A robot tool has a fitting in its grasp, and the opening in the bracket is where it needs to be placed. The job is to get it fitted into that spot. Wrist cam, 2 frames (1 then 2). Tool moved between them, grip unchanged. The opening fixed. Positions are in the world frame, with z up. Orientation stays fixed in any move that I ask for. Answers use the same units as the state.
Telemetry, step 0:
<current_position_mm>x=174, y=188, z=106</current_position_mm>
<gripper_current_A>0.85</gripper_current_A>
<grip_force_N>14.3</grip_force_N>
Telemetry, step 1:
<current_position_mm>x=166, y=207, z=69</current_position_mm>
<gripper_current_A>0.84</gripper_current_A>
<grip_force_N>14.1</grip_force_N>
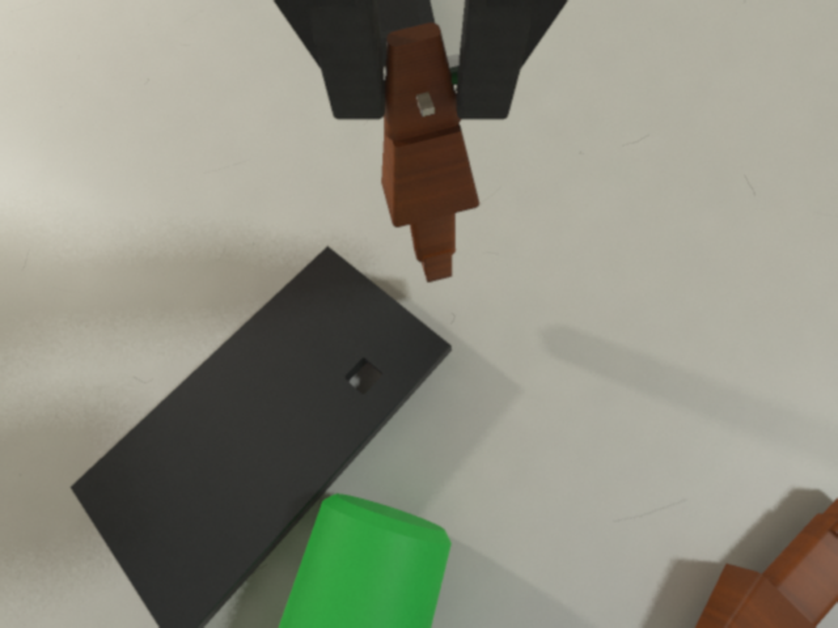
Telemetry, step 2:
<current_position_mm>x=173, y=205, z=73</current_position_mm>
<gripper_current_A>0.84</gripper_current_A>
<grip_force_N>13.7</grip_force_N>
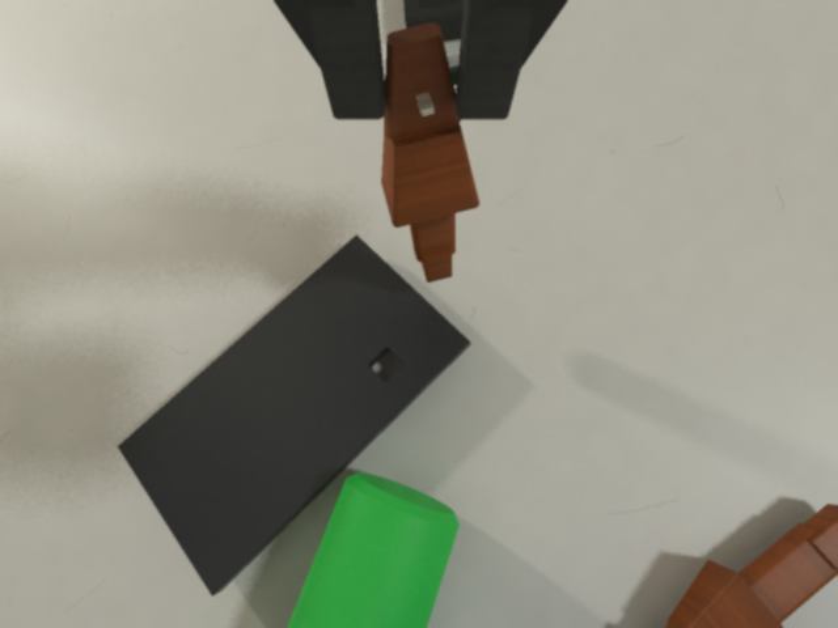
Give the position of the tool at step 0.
x=174, y=188, z=106
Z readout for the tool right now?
73
